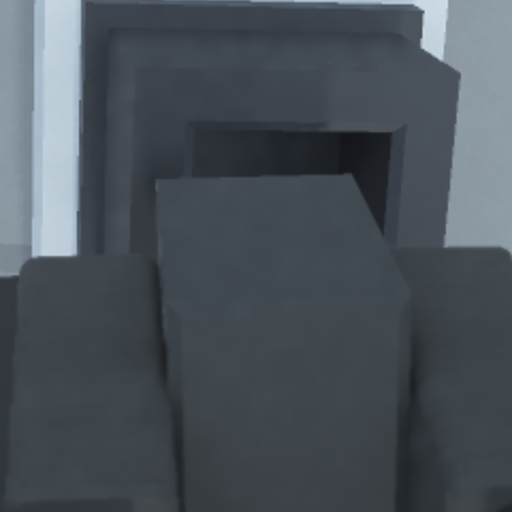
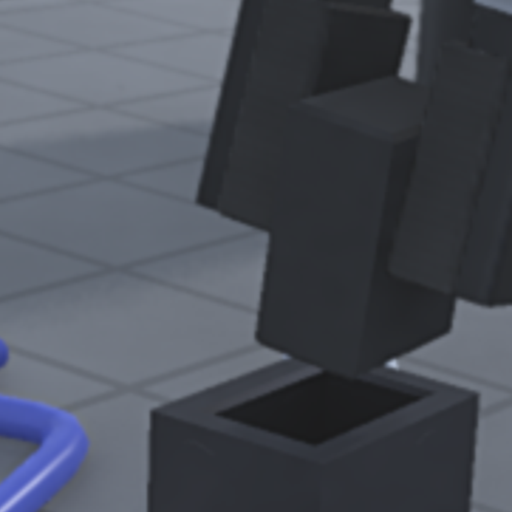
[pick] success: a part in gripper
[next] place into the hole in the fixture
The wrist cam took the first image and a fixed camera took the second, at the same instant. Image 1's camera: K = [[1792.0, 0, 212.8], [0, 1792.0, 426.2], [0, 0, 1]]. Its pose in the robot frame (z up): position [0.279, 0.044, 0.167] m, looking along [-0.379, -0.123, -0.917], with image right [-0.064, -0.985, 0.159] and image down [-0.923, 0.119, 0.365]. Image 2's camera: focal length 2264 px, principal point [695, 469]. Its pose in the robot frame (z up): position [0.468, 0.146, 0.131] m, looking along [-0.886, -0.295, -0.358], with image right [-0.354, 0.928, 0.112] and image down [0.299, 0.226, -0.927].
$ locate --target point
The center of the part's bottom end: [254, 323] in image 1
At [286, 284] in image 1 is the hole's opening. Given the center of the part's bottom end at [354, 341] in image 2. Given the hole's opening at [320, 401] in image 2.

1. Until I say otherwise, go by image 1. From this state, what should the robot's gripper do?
Swing the part's rear end 6.3 degrees right, pivoting on its leading end. Roll it 3.5 degrees clockwise, as seen from its rear end. Shift the part 4.2 mm right. Then slide it straight in.
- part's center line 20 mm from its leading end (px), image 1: [276, 422]
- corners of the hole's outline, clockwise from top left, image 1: [195, 131], [395, 134], [370, 425], [183, 428]
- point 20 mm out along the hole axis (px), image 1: [344, 369]
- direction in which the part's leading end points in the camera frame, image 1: [-0.05, -0.37, 0.93]
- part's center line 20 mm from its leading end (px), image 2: [379, 185]
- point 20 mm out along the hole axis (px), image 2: [329, 244]
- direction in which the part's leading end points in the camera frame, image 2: [-0.21, 0.89, 0.40]
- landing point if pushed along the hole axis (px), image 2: [350, 408]
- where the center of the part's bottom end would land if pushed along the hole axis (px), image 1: [234, 288]

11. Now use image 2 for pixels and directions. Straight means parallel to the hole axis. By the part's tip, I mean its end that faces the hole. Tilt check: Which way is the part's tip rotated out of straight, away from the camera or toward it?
The tip is rotated 3.4° away from the camera.
